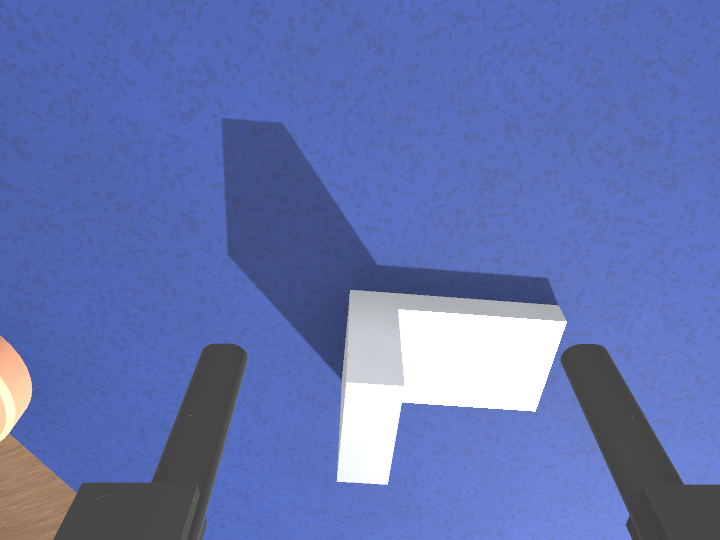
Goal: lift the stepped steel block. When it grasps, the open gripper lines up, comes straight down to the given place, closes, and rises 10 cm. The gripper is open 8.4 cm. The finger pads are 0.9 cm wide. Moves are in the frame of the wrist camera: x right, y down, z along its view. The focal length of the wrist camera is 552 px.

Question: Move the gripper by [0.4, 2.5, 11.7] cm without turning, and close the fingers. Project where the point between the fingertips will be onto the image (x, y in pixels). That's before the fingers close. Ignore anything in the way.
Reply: [392, 369]

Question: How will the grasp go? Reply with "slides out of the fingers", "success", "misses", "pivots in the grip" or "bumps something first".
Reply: success

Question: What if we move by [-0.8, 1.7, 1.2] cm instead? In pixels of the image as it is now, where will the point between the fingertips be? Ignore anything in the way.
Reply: [371, 405]

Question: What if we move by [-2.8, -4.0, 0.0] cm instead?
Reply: [298, 205]
